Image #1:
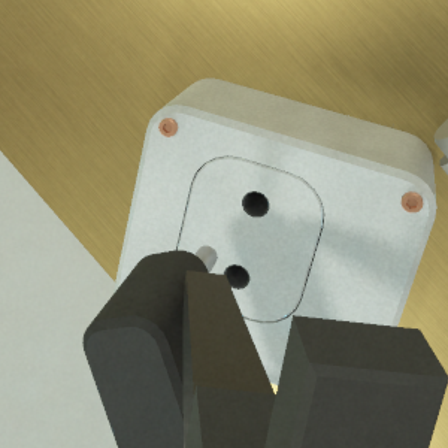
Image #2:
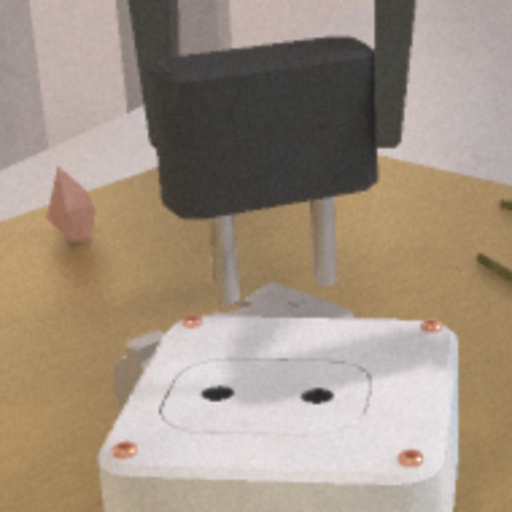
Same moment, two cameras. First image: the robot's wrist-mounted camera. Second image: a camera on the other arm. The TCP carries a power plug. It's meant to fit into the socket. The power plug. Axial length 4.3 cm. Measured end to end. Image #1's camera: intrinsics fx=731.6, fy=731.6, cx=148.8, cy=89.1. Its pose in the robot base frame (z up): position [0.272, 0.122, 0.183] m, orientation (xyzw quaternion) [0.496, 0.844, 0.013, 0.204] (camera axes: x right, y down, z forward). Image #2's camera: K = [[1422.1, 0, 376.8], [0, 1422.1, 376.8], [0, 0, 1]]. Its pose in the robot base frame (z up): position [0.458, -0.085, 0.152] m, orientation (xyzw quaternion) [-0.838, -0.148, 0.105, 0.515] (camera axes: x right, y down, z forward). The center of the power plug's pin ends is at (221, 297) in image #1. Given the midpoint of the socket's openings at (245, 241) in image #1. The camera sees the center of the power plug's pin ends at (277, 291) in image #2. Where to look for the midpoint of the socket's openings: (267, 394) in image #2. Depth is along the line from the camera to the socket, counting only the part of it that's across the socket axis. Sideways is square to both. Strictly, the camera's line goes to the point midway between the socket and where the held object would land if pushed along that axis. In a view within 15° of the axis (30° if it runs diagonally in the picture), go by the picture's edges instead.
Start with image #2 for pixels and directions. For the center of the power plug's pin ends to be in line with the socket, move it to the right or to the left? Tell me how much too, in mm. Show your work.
Tip at (277, 291), socket at (267, 394)
Gap along the axis ≈ 21.0 mm
Pushed straight in, it lands at (283, 394)
Its miss has a component of 16.0 px to the right
Scale that way ≈ 5.34 px/mm
Offset = 16.0 / 5.34 = 3.0 mm
Final answer: left, 3.0 mm

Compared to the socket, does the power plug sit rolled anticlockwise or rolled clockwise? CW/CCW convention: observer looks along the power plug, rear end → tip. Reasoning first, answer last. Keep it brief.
Across its tip, its midline runs from (216, 303) to (336, 280)
Matched to the socket, that would run from (214, 290) to (341, 292)
So it's rolled about 31° anticlockwise
Final answer: anticlockwise

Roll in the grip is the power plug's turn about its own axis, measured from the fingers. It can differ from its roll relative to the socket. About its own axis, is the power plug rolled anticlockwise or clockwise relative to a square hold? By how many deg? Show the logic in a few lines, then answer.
Across its tip, its midline runs from (216, 303) to (336, 280)
Square in the fingers, that would run from (213, 292) to (341, 291)
So it's rolled about 27° anticlockwise
Final answer: anticlockwise, 27°

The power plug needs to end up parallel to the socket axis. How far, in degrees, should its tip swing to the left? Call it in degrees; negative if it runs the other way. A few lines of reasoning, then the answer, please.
Tip at (277, 291)
30 mm back along its center line: (267, 130)
If it were straight, that would be at (267, 130)
The difference has a component of 0.0 px to the right
At about 5.84 px/mm, that's 0.0 / 5.84 = 0.0 mm
Its rear end leans asin(0.0 / 30) = 0° that way
Final answer: 0
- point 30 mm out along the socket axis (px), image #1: (212, 306)
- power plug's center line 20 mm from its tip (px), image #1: (194, 351)
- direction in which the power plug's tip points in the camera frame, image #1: [0.33, -0.23, 0.92]
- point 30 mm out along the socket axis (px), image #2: (257, 245)
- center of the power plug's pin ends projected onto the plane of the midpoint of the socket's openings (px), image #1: (243, 253)
